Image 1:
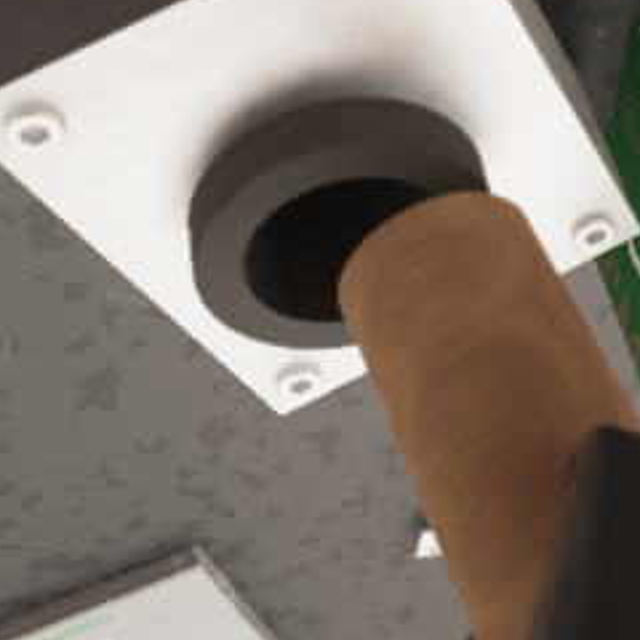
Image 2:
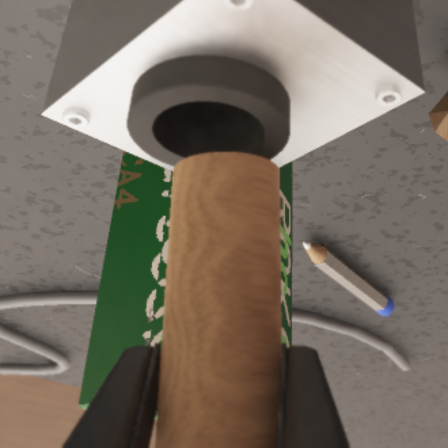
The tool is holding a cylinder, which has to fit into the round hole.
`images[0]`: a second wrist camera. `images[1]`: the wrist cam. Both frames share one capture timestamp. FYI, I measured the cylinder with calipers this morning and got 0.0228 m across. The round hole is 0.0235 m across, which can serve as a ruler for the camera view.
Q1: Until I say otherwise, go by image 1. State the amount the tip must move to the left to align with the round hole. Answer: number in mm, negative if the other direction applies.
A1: 9

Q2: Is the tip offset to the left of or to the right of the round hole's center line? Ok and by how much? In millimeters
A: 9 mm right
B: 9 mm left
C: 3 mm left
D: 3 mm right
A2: A
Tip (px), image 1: (438, 265)

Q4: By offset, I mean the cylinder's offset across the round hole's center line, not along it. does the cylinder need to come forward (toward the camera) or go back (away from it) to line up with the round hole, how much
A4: forward, 1 mm
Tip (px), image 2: (226, 172)
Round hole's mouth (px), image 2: (209, 133)

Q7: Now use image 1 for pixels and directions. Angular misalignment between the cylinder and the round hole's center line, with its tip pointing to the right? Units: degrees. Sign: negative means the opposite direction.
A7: -8
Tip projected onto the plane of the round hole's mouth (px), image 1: (430, 236)
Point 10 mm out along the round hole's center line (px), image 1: (365, 319)
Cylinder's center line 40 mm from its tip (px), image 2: (221, 373)

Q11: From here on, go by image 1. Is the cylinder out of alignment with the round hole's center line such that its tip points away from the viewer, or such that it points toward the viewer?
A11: Toward

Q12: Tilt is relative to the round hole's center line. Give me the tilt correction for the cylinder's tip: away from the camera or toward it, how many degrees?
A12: Away from the camera, 3°
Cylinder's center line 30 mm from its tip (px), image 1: (541, 481)
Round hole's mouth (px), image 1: (351, 252)
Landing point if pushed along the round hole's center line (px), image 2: (228, 154)
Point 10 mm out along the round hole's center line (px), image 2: (205, 175)
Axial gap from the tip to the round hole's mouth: 5 mm

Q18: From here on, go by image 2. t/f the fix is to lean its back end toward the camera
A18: true

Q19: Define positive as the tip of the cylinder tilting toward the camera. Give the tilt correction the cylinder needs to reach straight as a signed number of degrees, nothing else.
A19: -9
